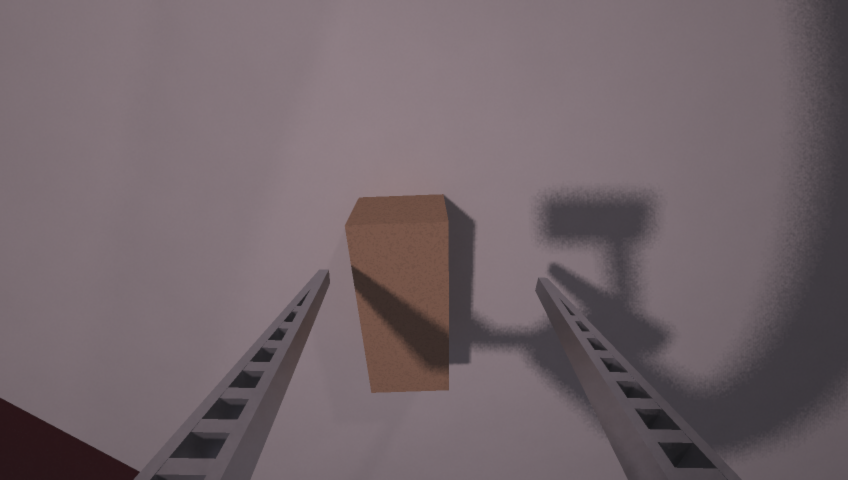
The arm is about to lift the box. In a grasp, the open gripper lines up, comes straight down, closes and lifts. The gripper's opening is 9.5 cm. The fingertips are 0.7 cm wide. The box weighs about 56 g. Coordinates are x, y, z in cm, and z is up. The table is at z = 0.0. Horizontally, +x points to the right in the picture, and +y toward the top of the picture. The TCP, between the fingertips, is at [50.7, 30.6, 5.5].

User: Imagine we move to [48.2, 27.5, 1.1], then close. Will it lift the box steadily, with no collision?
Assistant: Yes.
